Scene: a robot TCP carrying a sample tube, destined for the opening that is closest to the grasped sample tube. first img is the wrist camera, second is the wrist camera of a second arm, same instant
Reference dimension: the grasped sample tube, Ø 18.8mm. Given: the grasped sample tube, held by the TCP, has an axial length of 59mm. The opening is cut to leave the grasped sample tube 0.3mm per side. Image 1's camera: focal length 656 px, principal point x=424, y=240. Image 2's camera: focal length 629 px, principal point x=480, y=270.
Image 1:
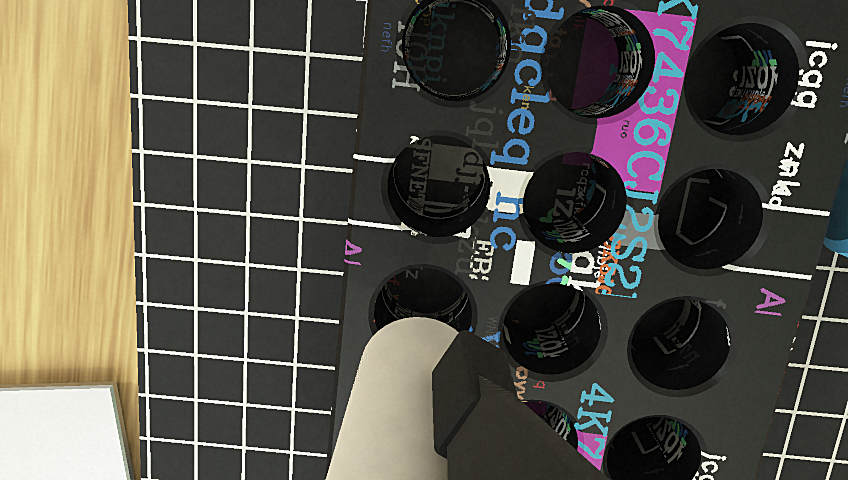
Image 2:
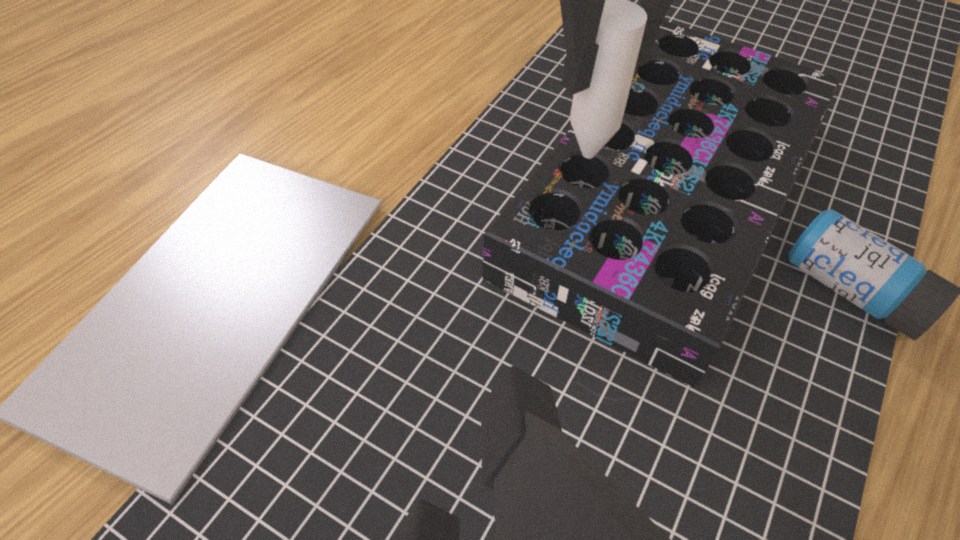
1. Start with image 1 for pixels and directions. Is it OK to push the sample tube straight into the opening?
Yes. It's lined up and straight, so guide it straight in.
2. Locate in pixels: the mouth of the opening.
x=422, y=316
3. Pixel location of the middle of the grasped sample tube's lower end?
x=422, y=330
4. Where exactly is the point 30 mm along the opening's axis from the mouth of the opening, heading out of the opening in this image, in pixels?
x=416, y=389
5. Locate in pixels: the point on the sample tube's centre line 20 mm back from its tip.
x=417, y=380
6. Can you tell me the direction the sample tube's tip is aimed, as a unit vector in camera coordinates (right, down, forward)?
[0.03, -0.26, 0.97]
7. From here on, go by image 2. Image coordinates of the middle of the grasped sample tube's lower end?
x=588, y=154
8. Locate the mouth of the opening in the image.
x=585, y=168
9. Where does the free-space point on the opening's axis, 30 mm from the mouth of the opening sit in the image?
x=597, y=108
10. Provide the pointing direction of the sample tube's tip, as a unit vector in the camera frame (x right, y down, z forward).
[-0.01, 0.60, 0.80]
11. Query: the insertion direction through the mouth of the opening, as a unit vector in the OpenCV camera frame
[-0.02, 0.60, 0.80]
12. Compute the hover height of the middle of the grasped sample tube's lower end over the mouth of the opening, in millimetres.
7.7
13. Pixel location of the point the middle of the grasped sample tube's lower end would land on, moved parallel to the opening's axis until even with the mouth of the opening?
x=585, y=168
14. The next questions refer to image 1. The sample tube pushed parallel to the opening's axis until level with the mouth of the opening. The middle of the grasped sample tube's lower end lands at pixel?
x=423, y=315
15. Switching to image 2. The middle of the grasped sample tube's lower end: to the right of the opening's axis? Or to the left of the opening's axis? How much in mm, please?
0.2 mm right
